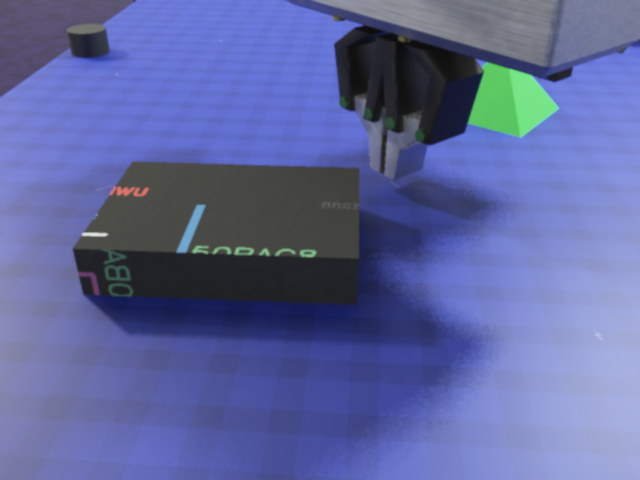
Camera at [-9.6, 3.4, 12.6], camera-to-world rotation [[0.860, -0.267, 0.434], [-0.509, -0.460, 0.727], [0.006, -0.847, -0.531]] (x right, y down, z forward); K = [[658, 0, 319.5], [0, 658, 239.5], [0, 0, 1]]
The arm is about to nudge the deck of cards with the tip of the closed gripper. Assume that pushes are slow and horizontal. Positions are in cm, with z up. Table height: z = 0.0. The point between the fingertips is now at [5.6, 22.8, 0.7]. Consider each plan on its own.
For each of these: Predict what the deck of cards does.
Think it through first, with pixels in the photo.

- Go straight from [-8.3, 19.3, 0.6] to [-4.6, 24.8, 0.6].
Center of mass: [233, 225]
Path: [69, 326] to [137, 210]
Looking along the push, its line passes 3.7 cm left of the center of mass.
Pushing on the left turns it clockwise.
Answer: It slides, and turns clockwise by about 45° (seen from above).

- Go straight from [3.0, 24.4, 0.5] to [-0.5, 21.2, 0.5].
Center of mass: [233, 225]
Path: [321, 171] to [281, 229]
Looking along the push, its line passes 1.5 cm left of the center of mass.
Pushing on the left turns it clockwise.
Answer: It slides, and turns clockwise by about 30° (seen from above).

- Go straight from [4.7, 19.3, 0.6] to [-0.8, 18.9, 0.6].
Center of mass: [233, 225]
Path: [432, 212] to [305, 259]
Looking along the push, its line passes 2.8 cm left of the center of mass.
Pushing on the left turns it clockwise.
Answer: It slides, and turns clockwise by about 20° (seen from above).
